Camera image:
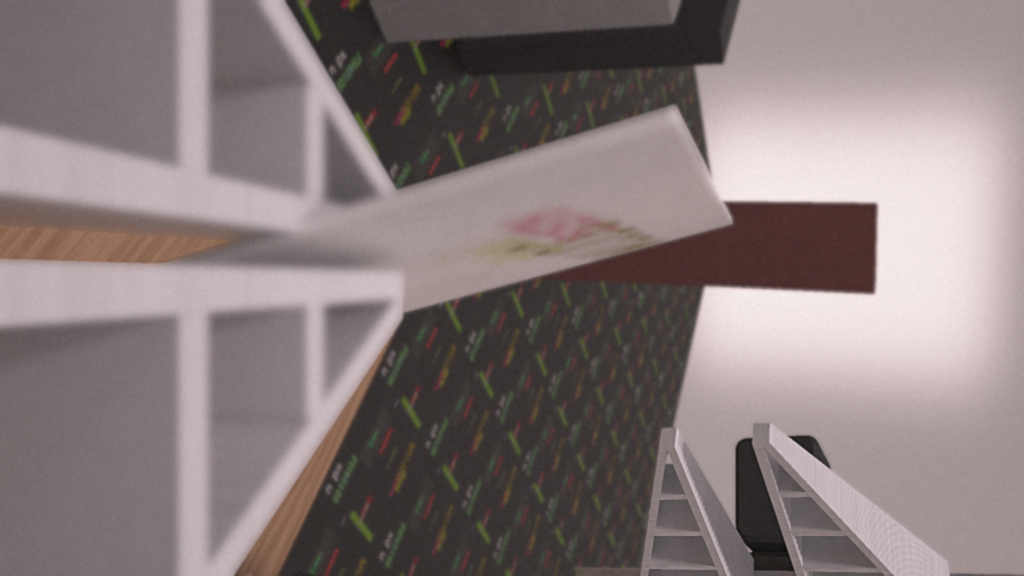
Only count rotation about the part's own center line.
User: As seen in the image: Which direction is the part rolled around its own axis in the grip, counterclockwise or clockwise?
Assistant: Counterclockwise
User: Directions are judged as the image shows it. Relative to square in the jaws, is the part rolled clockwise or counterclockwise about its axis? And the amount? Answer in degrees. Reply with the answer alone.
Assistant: Counterclockwise, 15°
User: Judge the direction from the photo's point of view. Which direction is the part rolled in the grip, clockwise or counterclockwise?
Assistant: Counterclockwise
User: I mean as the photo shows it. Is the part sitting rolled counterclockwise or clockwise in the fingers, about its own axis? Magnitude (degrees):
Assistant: Counterclockwise, 15°
